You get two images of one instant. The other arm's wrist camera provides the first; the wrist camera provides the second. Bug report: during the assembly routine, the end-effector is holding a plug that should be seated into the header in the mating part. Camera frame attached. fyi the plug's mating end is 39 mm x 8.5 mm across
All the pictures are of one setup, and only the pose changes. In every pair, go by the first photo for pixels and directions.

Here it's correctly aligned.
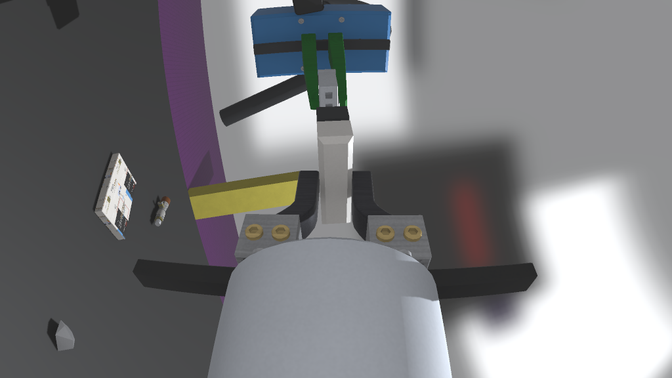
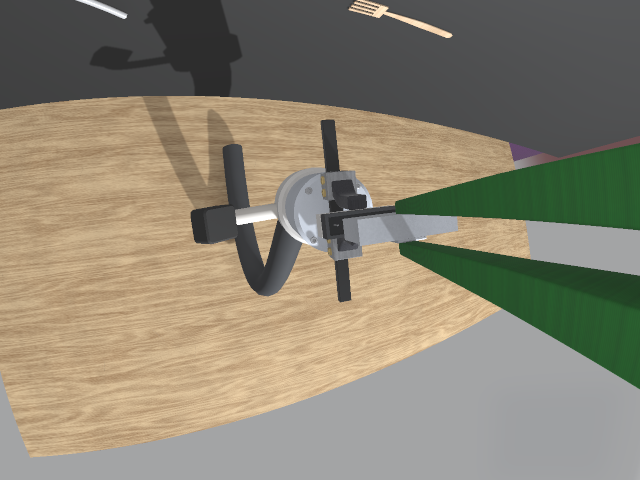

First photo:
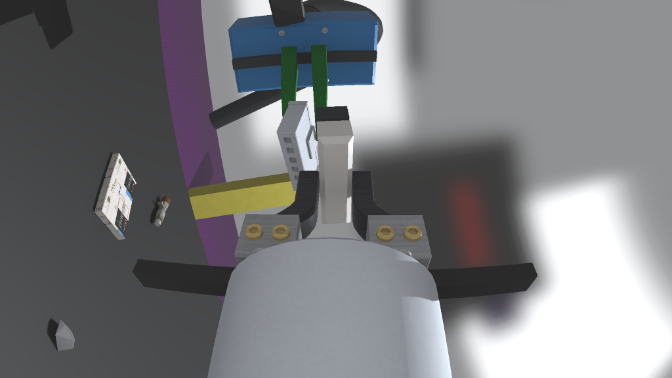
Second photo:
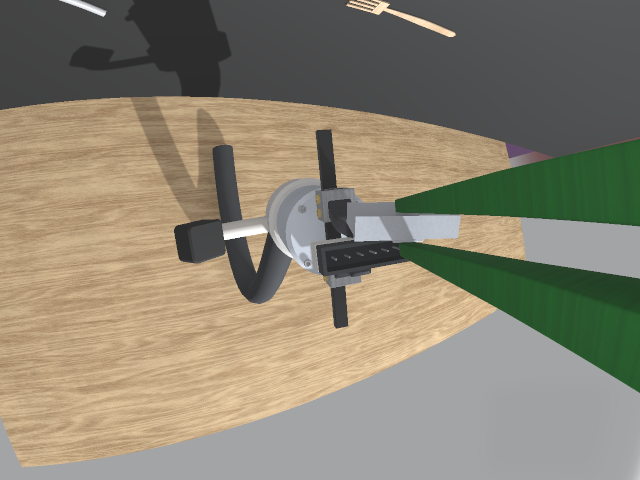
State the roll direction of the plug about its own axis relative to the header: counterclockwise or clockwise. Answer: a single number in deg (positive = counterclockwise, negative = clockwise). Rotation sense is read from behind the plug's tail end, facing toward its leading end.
-5
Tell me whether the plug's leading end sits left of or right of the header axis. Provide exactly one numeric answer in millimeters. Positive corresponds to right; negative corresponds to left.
-17.0
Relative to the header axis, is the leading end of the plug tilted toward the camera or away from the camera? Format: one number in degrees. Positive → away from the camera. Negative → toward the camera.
10
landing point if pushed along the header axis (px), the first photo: (293, 171)

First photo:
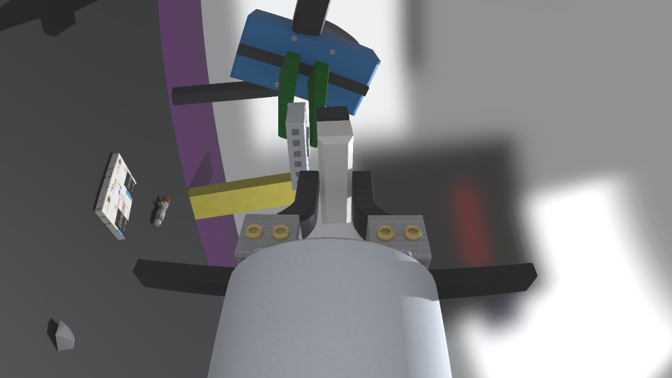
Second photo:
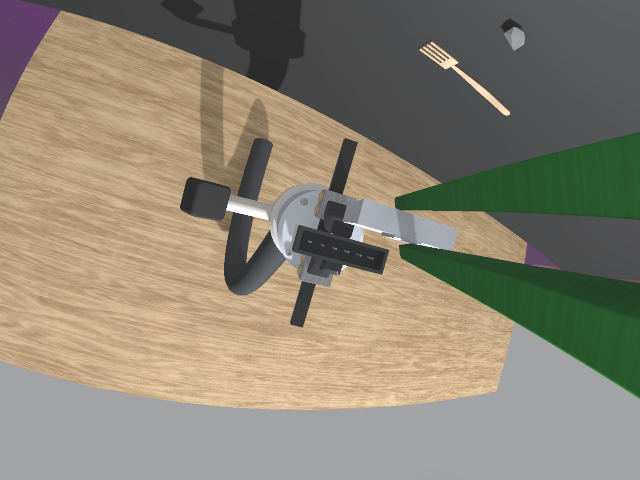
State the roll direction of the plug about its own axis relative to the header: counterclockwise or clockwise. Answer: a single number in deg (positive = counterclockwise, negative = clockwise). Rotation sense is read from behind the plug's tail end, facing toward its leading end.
0
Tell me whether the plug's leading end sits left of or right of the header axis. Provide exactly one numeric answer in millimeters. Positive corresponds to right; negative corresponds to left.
-15.8
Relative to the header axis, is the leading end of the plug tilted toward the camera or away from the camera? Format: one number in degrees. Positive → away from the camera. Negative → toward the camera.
-2
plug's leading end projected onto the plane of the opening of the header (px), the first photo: (297, 175)

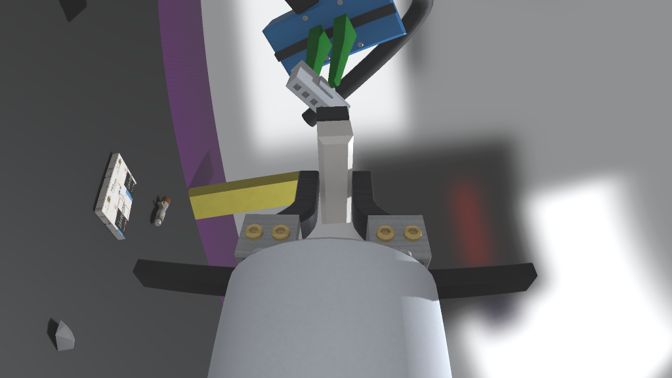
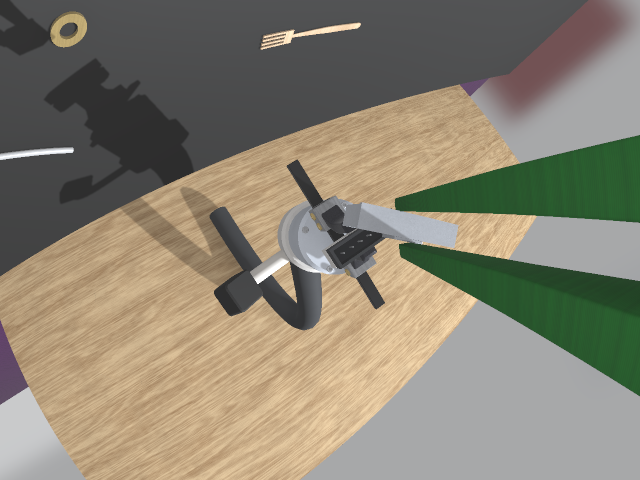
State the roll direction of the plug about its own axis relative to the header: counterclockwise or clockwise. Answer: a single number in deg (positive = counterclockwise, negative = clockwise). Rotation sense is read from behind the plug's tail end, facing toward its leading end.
-43
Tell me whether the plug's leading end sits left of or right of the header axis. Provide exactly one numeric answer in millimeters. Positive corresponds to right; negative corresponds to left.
-5.2
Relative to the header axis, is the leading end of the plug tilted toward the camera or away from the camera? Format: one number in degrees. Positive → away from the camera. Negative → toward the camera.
3
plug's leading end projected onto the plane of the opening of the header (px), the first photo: (319, 148)

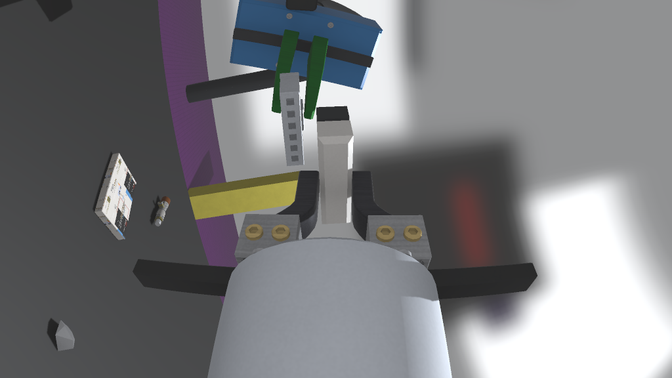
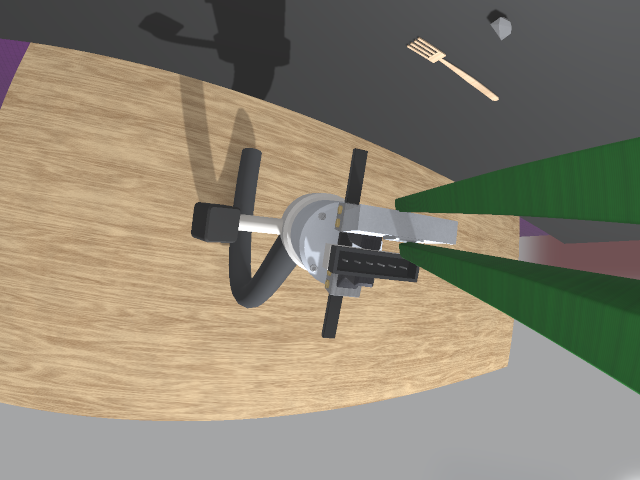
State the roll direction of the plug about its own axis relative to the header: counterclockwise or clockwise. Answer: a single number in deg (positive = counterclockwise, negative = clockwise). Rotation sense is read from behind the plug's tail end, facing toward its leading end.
1
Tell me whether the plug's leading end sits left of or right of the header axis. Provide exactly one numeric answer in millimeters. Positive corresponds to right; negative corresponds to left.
-17.3
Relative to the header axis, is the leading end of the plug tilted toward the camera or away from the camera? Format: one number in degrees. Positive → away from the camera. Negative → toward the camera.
0
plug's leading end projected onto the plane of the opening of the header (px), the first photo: (291, 145)

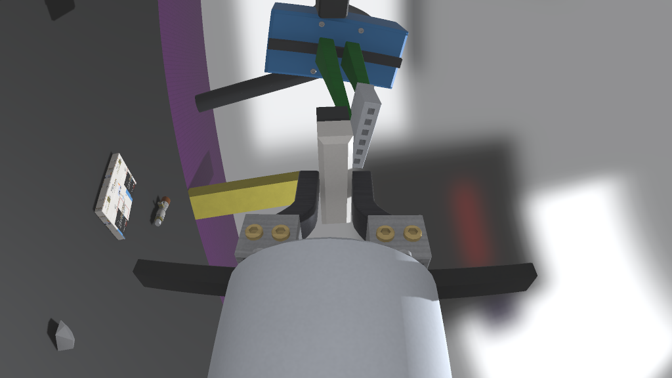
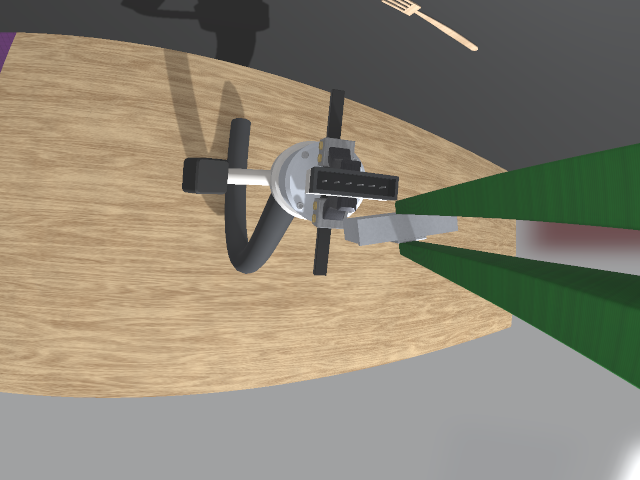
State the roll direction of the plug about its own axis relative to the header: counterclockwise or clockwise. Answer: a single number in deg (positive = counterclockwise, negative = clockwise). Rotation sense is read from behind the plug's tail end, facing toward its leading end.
11
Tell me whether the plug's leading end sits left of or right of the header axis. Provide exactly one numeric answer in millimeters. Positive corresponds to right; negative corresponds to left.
15.3
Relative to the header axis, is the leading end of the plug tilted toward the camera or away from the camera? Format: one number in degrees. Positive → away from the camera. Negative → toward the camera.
1
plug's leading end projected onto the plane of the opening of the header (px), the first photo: (370, 163)
